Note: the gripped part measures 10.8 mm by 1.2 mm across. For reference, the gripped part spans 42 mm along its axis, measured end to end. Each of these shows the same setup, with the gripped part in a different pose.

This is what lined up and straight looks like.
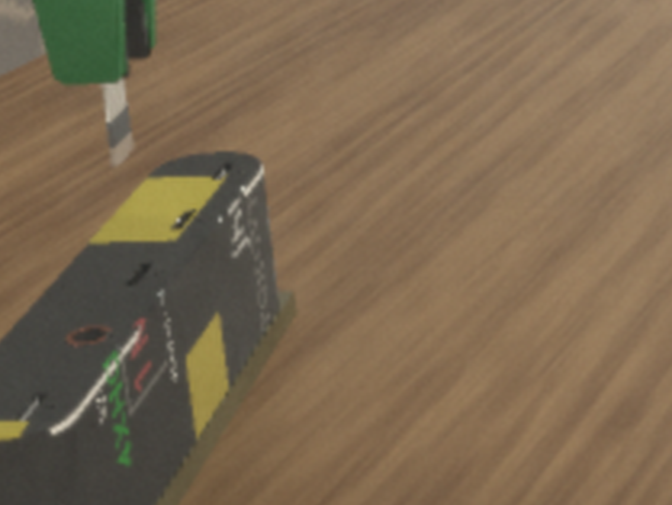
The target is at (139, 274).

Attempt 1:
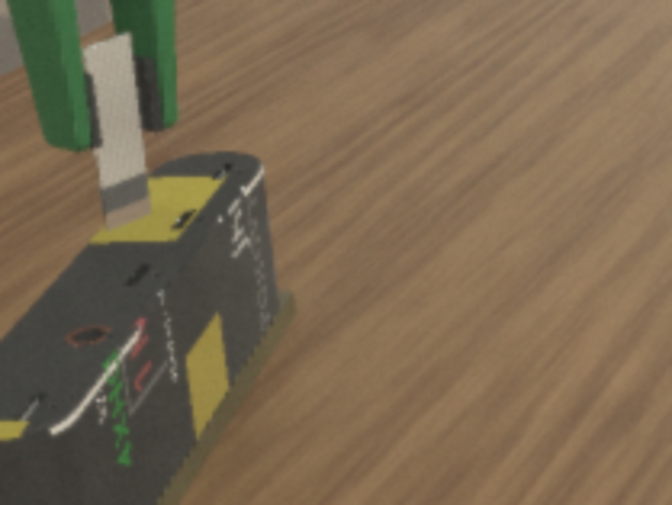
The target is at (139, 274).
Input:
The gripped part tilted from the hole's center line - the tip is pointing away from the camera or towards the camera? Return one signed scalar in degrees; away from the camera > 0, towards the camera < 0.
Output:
+8
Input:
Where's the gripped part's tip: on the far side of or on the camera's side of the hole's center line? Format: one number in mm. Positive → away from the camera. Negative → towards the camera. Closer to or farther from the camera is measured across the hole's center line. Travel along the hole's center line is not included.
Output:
-4.7
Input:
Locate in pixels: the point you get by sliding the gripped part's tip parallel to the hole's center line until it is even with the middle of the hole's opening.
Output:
(136, 282)
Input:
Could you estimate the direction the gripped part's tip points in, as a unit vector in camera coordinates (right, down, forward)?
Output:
[0.01, 0.92, 0.39]

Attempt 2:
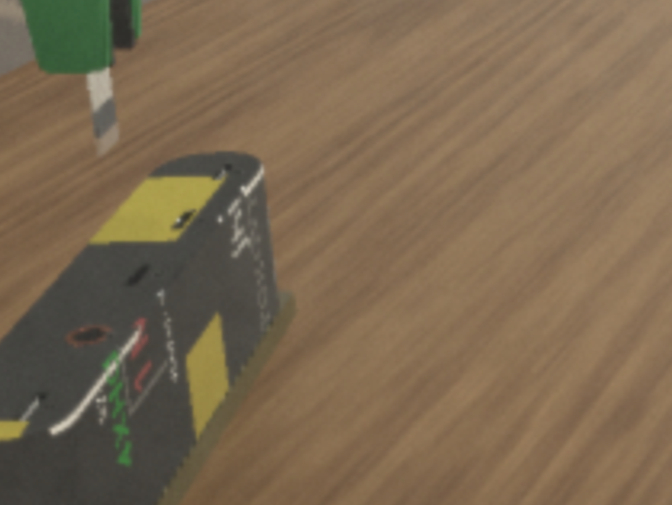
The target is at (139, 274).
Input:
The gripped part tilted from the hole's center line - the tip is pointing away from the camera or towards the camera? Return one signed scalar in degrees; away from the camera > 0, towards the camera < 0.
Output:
0
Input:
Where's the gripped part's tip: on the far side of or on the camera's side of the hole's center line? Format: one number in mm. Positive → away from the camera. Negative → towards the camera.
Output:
+1.8
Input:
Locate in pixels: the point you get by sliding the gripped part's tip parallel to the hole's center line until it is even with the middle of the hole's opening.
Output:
(126, 273)
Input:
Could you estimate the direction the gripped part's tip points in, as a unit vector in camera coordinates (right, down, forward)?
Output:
[0.06, 0.96, 0.26]

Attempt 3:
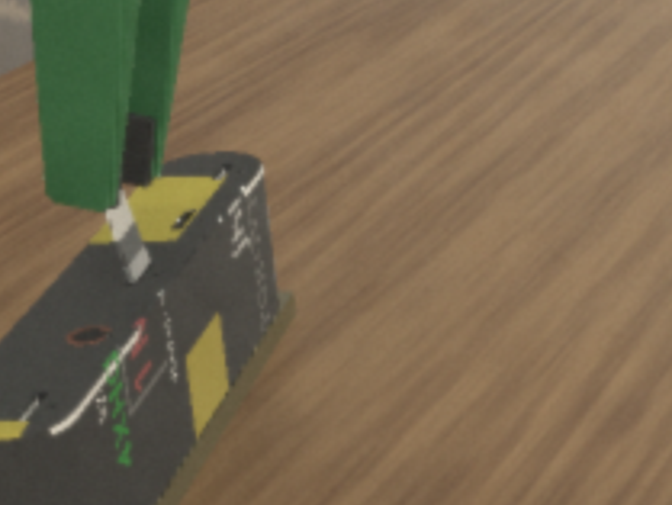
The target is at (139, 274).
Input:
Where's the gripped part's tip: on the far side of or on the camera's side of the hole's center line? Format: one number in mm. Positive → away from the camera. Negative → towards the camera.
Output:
-0.4
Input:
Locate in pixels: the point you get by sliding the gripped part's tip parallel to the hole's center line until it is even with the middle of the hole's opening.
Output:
(140, 274)
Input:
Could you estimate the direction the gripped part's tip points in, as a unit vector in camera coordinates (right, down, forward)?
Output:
[0.26, 0.93, 0.27]

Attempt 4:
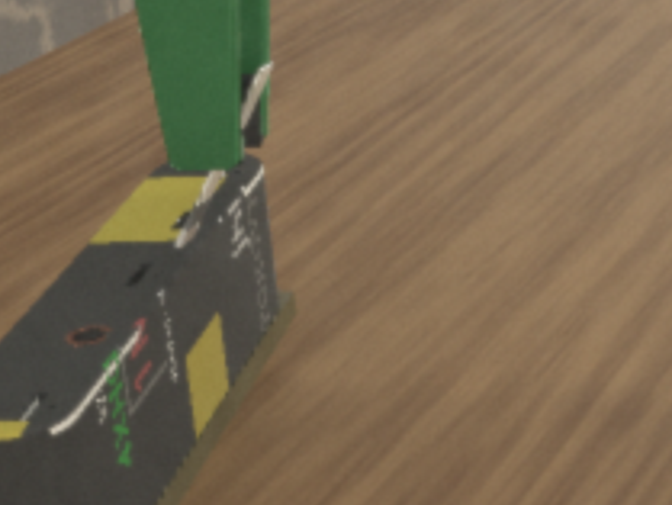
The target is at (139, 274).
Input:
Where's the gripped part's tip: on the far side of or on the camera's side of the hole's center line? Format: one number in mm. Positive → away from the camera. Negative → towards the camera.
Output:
-7.8
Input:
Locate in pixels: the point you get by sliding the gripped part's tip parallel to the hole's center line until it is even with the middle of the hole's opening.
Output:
(189, 279)
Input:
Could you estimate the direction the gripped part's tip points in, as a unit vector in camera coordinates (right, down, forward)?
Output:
[-0.44, 0.89, 0.11]

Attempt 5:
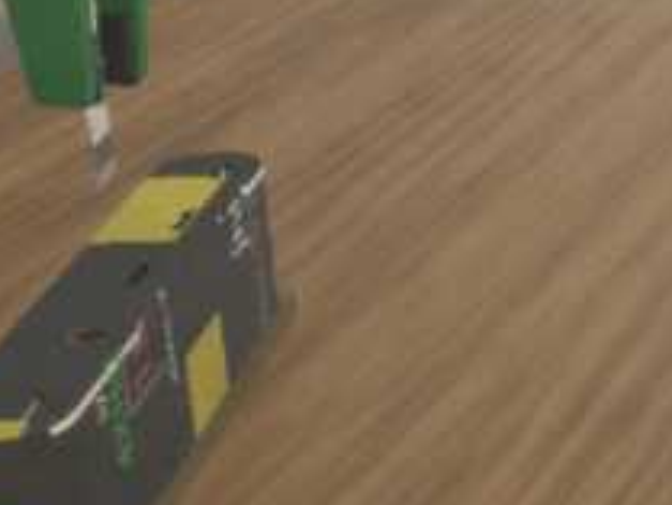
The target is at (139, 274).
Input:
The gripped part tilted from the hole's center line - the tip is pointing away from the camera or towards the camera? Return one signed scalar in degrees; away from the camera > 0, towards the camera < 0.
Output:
0
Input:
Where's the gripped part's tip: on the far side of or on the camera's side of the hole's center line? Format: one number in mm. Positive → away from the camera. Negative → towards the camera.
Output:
+1.8
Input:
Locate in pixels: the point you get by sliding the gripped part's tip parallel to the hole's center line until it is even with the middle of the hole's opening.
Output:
(118, 274)
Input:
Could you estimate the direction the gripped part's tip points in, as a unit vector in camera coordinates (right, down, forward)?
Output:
[0.04, 0.96, 0.26]

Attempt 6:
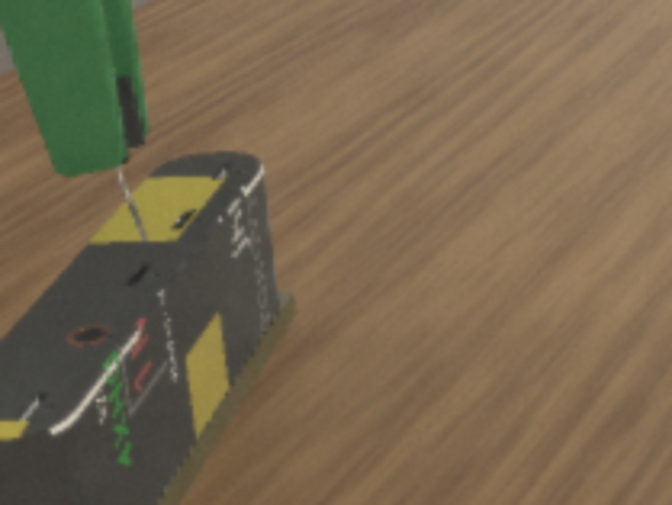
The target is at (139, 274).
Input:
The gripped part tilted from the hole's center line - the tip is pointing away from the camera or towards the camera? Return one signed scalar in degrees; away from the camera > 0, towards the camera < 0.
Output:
+13
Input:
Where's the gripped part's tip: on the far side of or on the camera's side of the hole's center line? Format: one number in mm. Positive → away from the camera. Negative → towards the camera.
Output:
+9.0
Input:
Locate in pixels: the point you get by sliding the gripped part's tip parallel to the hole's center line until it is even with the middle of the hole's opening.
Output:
(144, 258)
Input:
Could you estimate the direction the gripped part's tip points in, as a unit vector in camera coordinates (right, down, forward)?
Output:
[0.19, 0.85, 0.50]

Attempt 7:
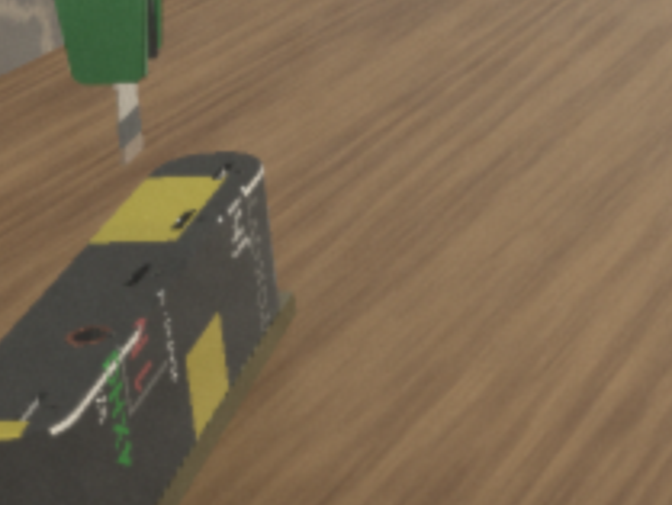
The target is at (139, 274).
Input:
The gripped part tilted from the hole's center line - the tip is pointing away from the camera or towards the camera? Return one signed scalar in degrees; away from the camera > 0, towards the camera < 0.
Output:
+1
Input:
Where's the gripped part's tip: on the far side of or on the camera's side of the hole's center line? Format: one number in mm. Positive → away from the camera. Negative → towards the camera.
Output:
-0.6
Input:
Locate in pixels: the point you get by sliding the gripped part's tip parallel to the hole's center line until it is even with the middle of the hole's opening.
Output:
(148, 273)
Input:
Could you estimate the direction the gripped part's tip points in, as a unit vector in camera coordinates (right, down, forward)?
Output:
[0.02, 0.96, 0.27]
